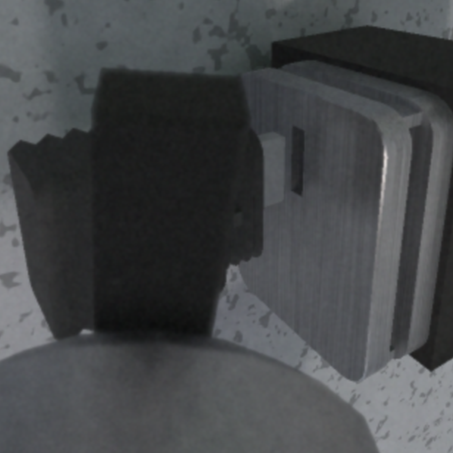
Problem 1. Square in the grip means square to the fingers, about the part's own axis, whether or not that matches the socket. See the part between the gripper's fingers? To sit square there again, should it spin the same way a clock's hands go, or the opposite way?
It should spin the same way as a clock's hands, by 15°.
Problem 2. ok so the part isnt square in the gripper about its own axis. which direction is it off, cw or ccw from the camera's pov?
ccw
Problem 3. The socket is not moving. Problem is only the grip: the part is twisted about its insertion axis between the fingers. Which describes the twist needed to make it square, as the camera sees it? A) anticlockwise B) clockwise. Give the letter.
B
